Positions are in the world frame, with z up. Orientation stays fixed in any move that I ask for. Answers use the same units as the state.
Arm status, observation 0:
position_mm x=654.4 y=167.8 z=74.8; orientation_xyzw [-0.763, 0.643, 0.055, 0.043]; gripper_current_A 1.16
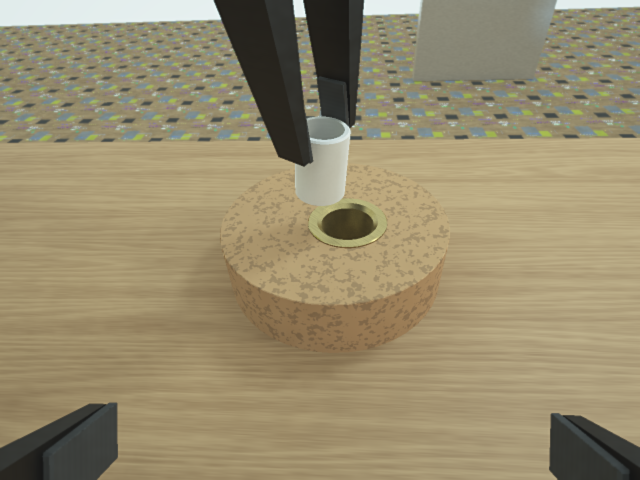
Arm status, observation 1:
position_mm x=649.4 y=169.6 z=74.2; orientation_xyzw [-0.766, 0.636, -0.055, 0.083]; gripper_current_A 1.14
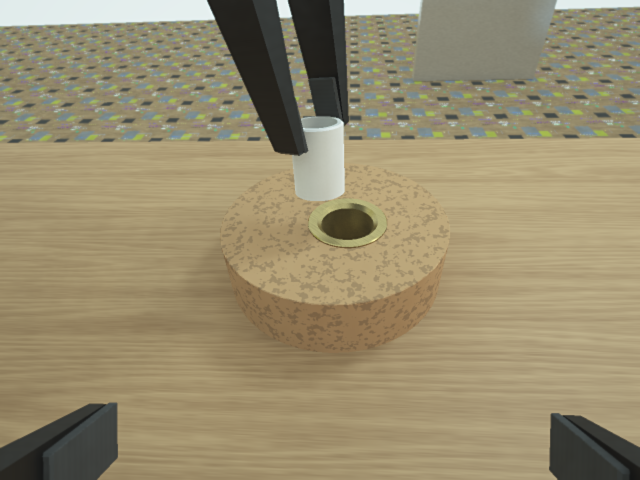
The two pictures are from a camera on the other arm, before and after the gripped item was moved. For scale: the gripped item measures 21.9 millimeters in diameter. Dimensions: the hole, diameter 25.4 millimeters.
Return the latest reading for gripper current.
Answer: 1.14 A
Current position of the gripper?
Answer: x=649.4 y=169.6 z=74.2
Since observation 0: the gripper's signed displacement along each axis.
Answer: x=-5.0 y=1.8 z=-0.6
